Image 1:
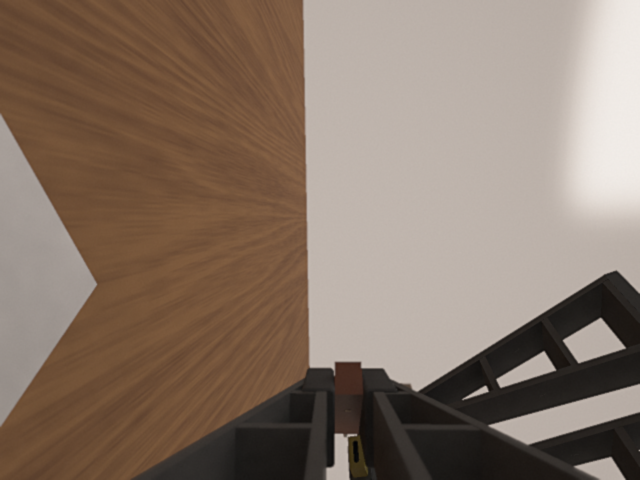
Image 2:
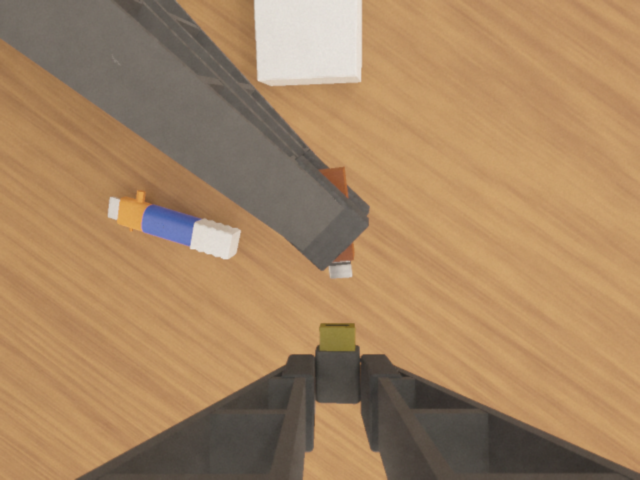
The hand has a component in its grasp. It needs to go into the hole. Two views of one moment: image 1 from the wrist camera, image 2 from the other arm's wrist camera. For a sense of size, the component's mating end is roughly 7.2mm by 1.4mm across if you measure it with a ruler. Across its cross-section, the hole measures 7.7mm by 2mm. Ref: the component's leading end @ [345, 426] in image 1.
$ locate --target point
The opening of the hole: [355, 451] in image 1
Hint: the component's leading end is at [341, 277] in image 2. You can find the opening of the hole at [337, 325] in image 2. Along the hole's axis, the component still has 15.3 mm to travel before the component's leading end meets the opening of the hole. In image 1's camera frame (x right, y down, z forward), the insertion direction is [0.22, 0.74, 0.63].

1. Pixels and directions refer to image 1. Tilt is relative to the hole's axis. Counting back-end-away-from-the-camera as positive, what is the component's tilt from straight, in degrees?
-9 degrees

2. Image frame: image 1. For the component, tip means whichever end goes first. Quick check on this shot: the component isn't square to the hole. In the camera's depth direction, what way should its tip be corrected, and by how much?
Toward the camera, 9°

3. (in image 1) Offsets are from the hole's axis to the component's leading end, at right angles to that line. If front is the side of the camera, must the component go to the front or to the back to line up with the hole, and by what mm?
To the front, 1.5 mm.

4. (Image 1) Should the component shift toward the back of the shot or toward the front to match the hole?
Toward the front

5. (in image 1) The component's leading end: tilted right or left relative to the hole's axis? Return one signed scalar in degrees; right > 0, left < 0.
-10

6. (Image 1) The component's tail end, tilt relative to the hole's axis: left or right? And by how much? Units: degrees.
right, 10 deg
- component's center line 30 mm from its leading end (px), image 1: [348, 383]
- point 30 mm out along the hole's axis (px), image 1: [338, 407]
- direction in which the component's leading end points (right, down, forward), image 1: [0.01, 0.70, 0.72]
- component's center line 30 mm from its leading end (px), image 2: [329, 182]
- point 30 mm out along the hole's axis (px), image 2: [336, 230]
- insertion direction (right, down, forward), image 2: [0.02, 1.00, 0.10]
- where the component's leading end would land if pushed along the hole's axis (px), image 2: [341, 324]
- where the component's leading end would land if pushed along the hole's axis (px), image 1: [353, 447]

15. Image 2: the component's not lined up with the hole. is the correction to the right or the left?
to the left

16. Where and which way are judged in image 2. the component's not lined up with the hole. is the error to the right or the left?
to the right
